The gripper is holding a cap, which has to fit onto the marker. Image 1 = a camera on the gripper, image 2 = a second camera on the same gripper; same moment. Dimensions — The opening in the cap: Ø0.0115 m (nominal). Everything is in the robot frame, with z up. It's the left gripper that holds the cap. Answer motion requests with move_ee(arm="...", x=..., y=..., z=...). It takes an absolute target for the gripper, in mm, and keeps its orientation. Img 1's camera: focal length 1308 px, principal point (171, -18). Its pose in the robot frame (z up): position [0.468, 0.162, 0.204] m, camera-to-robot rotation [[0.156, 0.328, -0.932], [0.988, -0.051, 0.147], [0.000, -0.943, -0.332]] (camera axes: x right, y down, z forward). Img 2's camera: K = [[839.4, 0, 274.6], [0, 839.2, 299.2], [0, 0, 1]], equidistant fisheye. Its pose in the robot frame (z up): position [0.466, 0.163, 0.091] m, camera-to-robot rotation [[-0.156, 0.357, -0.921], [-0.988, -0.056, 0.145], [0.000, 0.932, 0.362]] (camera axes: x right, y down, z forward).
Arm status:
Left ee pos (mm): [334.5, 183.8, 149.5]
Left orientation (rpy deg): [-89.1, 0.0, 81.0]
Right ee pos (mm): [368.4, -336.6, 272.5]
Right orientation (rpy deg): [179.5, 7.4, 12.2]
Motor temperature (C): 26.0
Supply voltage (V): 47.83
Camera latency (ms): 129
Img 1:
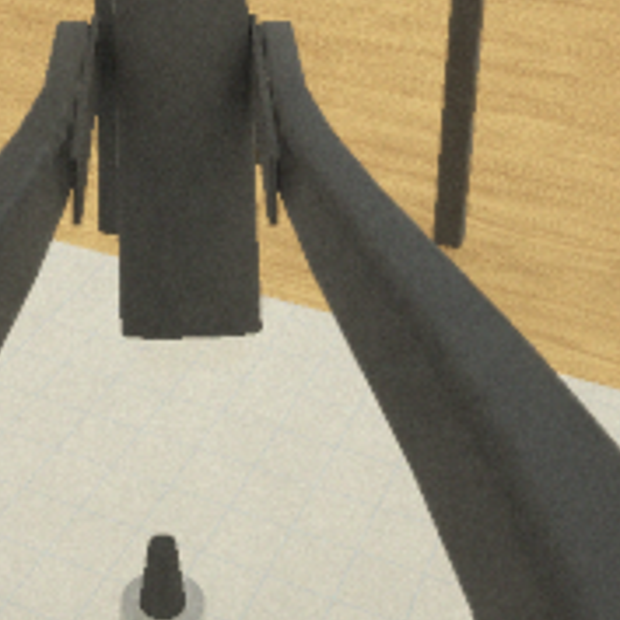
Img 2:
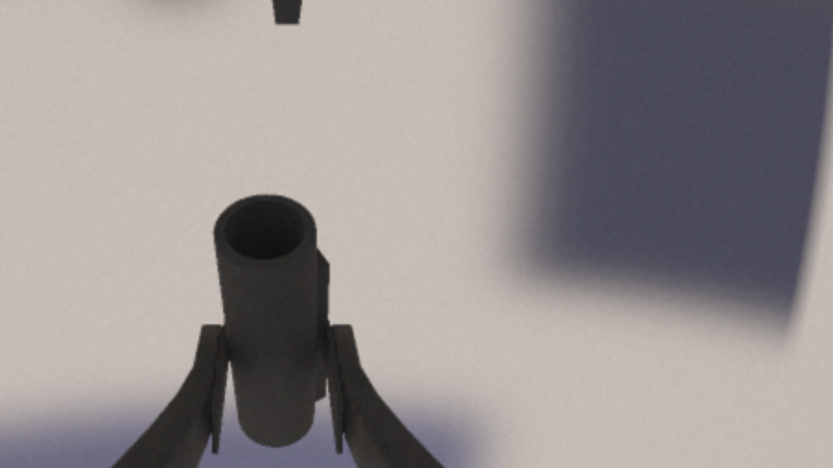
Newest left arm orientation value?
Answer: [-89.1, 0.0, 81.0]
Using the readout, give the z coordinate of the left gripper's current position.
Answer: 149.5 mm
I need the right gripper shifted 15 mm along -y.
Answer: move_ee(arm="right", x=368.4, y=-351.6, z=272.5)
